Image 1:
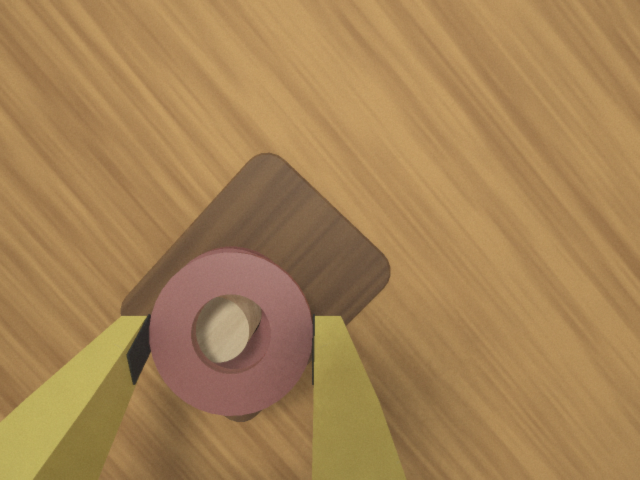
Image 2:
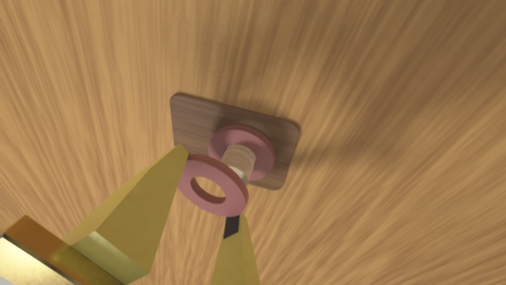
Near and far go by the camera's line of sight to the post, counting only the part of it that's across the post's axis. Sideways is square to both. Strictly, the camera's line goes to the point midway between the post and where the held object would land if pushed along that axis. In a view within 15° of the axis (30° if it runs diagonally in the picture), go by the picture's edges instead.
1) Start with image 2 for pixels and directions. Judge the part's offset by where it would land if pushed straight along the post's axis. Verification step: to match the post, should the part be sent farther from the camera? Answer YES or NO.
YES
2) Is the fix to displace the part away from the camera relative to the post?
Yes
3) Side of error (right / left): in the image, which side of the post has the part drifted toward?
Left
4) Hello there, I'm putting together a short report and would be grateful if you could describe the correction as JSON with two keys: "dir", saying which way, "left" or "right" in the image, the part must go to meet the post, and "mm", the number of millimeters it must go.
{"dir": "right", "mm": 8.8}
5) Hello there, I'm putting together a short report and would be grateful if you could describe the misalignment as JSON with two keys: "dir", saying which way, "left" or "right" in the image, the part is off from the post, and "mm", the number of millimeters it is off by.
{"dir": "left", "mm": 8.8}
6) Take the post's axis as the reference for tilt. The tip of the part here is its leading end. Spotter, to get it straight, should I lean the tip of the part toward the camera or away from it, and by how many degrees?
Away from the camera, 4°
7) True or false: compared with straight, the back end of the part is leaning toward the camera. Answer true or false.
false
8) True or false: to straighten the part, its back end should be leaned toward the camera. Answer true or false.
true
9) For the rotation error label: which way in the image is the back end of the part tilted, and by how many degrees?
Left, 7°
